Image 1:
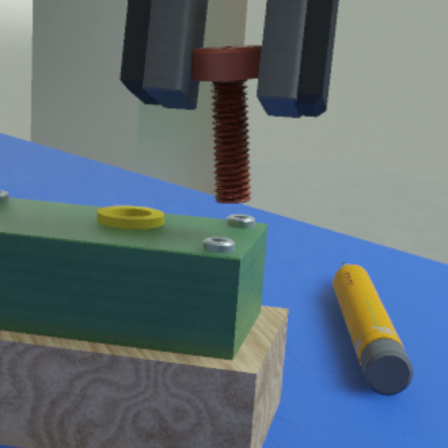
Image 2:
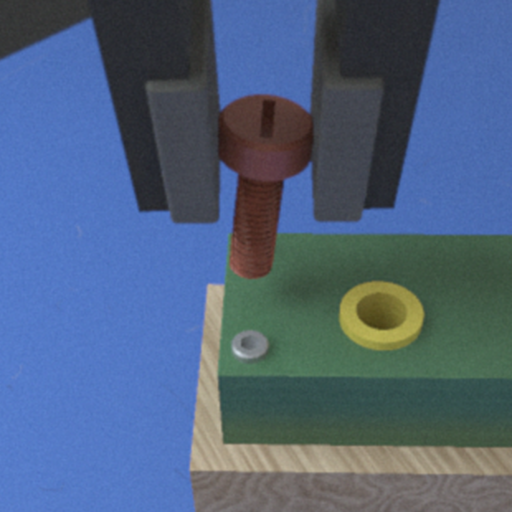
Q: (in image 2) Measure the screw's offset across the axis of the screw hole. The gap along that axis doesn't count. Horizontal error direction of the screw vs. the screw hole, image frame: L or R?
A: L
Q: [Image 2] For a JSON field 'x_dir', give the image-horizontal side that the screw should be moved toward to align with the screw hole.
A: right
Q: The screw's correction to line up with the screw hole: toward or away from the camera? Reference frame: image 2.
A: Toward
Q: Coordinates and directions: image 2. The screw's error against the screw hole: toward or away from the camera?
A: Away
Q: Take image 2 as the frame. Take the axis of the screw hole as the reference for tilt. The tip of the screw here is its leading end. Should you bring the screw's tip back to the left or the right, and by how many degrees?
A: The right, 6°
